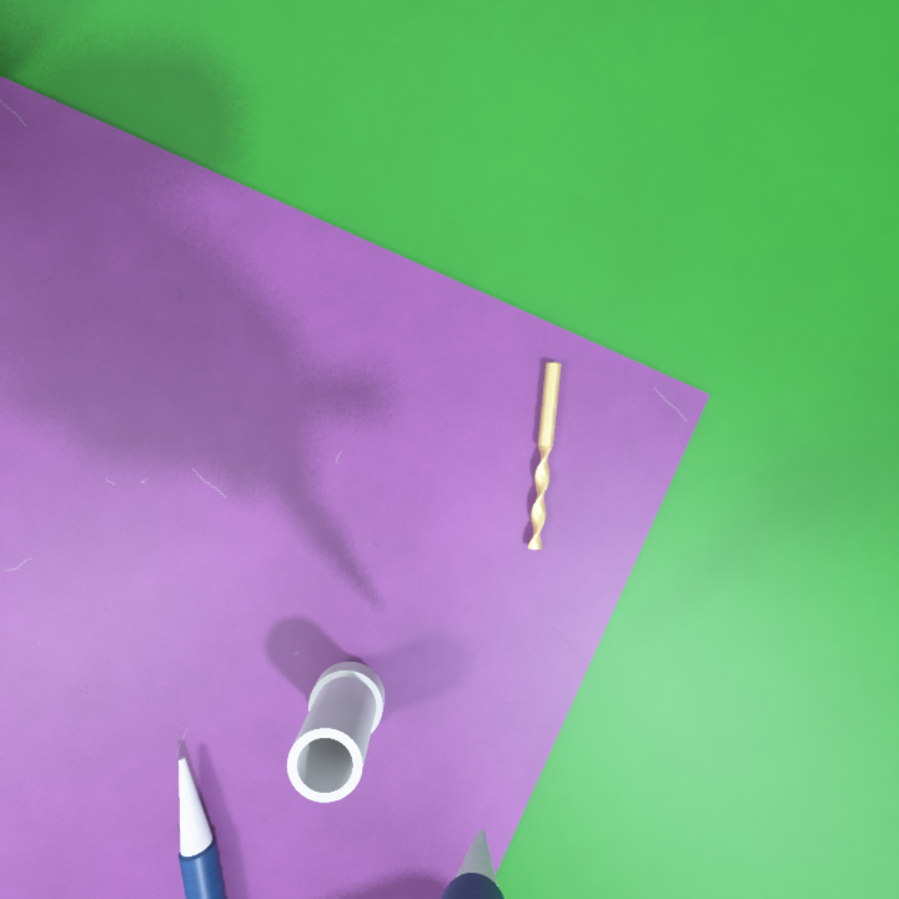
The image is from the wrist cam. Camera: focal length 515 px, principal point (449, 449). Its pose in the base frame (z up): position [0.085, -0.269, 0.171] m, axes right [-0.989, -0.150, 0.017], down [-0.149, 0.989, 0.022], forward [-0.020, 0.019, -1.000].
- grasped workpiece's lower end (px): (481, 834)
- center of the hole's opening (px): (324, 765)
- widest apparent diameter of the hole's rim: 56 px
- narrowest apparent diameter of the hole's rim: 55 px
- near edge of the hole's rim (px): (328, 737)
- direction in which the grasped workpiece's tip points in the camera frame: [0.10, 0.29, 0.95]
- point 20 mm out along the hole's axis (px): (305, 821)
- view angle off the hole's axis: 34°
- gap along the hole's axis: 25.2 mm
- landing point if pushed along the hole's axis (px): (473, 761)
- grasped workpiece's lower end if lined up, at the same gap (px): (298, 839)
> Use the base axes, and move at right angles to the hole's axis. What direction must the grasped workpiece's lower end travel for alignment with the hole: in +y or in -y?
+y
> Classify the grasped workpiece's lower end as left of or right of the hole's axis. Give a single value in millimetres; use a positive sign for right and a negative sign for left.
39.0
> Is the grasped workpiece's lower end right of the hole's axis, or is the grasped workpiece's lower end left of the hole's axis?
right
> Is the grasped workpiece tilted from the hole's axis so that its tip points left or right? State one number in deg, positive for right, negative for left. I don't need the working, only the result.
9
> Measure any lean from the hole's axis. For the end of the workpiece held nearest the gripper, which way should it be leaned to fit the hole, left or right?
right
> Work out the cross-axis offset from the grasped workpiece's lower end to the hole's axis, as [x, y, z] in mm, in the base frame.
[38.8, 6.5, 0.0]
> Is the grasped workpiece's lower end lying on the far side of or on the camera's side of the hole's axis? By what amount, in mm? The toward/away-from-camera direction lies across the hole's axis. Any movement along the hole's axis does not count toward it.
5.5 mm to the camera's side
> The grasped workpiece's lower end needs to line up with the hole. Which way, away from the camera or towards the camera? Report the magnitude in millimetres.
5.5 mm away
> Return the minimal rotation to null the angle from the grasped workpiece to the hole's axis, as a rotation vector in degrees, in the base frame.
[-17, -9, 0]
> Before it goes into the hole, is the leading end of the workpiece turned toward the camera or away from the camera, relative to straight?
away
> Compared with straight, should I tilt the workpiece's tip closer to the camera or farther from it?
Closer to the camera.
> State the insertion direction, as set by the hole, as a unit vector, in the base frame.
[0.00, 0.00, -1.00]
